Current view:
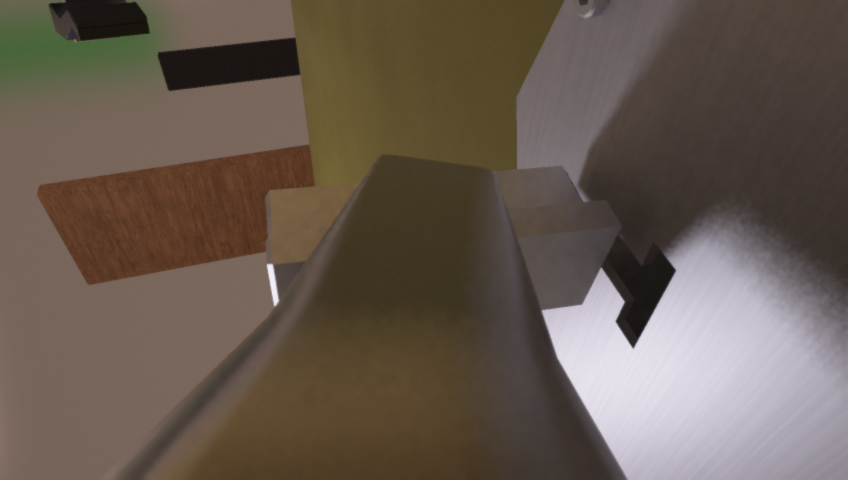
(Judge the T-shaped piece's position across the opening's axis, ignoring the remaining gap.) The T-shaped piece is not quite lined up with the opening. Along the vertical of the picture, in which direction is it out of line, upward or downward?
Upward
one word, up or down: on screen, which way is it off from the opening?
up
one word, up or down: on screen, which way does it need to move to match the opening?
down
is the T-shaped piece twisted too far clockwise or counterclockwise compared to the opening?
clockwise
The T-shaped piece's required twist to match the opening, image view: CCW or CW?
CCW
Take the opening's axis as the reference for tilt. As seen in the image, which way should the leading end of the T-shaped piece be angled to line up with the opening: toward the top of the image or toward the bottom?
top
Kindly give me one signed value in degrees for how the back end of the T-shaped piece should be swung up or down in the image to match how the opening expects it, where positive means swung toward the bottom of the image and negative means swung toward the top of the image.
+4.9°
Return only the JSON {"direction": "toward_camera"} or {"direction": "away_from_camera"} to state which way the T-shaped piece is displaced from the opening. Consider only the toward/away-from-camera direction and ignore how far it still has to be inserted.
{"direction": "away_from_camera"}
